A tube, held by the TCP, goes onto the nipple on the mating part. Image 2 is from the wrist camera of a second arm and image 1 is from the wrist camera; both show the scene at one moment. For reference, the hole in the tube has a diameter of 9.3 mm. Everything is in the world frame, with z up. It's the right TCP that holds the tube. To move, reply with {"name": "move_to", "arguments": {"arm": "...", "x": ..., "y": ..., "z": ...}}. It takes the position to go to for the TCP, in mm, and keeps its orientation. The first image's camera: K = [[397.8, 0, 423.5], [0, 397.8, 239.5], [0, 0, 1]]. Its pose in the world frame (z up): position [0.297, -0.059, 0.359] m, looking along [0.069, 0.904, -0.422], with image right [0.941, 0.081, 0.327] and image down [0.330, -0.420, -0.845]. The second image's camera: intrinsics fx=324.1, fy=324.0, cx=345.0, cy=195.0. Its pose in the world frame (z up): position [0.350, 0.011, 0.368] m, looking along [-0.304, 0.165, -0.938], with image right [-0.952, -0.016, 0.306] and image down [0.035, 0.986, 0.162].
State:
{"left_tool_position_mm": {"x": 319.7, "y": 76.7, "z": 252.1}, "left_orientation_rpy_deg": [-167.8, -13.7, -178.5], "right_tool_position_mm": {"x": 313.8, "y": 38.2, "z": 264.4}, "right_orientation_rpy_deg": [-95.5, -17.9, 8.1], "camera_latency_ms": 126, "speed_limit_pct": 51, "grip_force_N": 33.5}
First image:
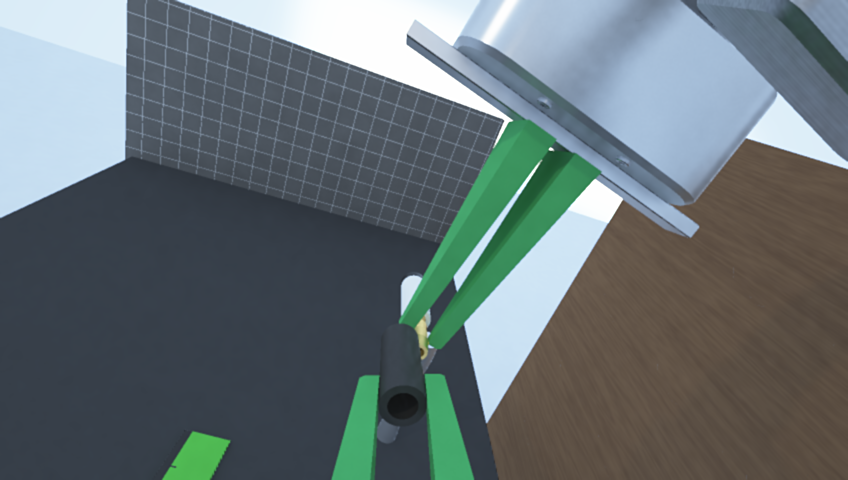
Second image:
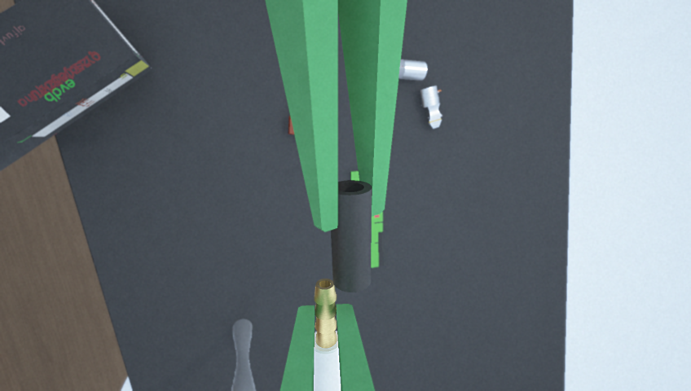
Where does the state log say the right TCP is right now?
{"x": 313.8, "y": 38.2, "z": 264.4}

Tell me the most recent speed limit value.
51%
